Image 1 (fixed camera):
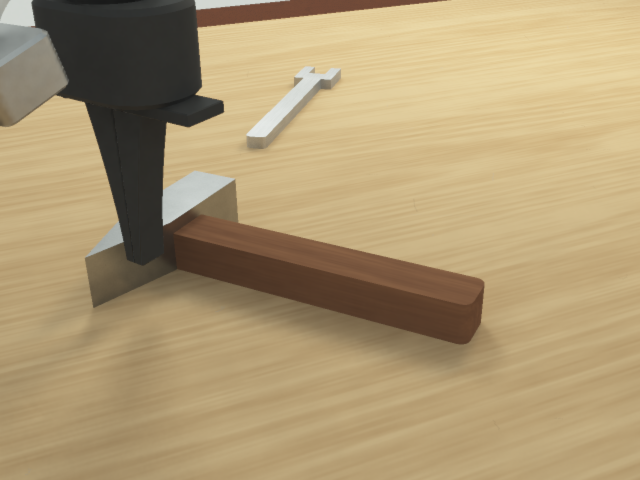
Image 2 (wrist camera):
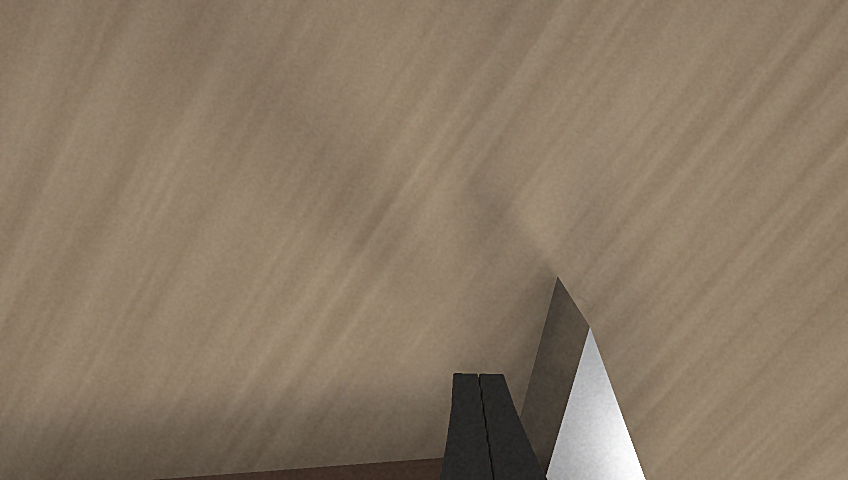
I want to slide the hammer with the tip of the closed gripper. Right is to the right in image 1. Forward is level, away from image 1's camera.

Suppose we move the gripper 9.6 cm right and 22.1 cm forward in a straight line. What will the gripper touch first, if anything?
The hammer
